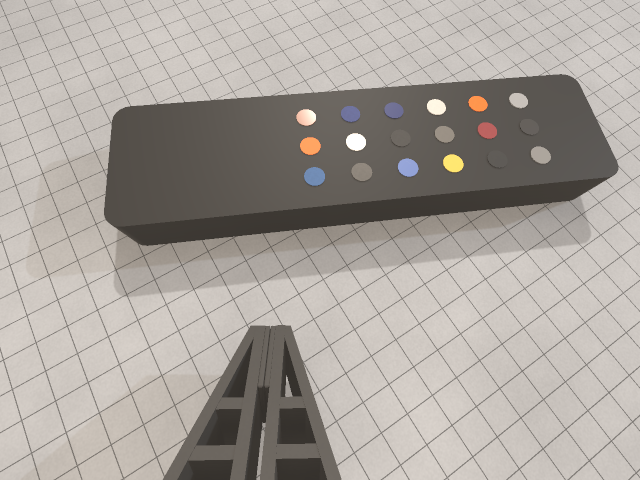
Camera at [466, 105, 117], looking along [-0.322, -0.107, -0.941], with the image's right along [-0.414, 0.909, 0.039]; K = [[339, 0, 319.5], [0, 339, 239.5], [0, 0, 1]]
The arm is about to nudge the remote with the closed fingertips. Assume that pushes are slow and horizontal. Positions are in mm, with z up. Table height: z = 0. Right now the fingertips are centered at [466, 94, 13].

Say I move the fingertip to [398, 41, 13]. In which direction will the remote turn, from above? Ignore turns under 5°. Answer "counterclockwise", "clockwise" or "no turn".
clockwise

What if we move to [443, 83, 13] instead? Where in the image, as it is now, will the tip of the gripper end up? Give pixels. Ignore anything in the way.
[273, 263]

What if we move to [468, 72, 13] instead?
[201, 318]

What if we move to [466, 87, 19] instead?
[246, 332]
